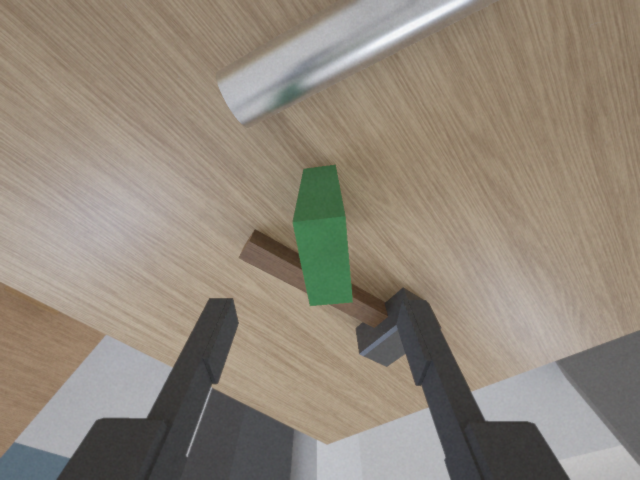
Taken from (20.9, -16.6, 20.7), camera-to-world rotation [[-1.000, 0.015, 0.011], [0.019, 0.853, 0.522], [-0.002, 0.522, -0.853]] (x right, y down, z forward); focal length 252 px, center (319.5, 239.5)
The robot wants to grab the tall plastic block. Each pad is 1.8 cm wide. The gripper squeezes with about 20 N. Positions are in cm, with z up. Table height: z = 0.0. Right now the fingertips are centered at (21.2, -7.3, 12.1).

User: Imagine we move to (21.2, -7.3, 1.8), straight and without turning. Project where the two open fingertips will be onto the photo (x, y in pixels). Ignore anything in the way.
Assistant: (271, 216) and (366, 217)

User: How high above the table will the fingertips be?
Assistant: 1.8 cm

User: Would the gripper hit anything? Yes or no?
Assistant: No

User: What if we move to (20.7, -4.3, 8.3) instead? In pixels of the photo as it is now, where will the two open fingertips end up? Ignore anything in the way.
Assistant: (268, 299) and (386, 300)

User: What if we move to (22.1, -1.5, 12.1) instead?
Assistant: (241, 378) and (371, 379)

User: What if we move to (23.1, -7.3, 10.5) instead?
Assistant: (210, 288) and (356, 290)

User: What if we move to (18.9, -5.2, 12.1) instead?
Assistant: (289, 337) and (438, 338)
